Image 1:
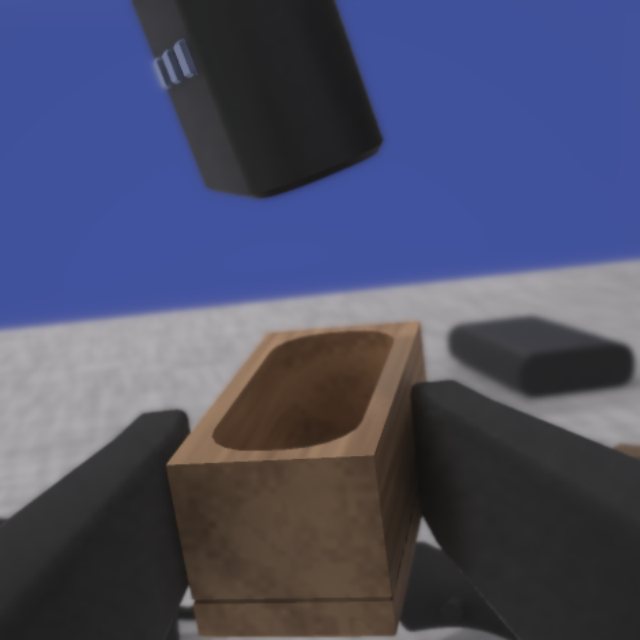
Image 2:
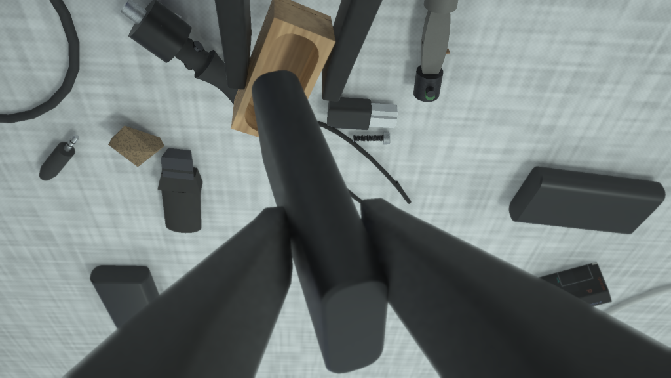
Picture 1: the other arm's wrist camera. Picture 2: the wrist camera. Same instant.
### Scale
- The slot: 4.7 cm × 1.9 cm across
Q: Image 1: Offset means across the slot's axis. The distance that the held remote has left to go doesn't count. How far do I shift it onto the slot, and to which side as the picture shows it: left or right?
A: 1 mm to the left
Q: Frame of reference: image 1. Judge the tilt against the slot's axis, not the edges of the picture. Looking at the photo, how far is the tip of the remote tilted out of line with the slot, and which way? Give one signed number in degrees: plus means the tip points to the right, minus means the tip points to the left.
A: 13°
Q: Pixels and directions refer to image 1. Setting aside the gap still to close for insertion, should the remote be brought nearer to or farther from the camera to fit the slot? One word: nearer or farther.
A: farther
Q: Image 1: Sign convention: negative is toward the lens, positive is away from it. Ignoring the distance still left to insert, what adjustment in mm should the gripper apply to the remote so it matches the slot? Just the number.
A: 2
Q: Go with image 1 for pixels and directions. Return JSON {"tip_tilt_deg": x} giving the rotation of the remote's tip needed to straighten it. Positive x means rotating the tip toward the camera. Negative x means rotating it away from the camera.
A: {"tip_tilt_deg": -2}
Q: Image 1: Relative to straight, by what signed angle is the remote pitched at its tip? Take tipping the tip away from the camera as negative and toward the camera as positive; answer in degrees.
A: +2°
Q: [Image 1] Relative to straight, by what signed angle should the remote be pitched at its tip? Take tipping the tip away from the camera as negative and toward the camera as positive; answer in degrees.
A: -2°
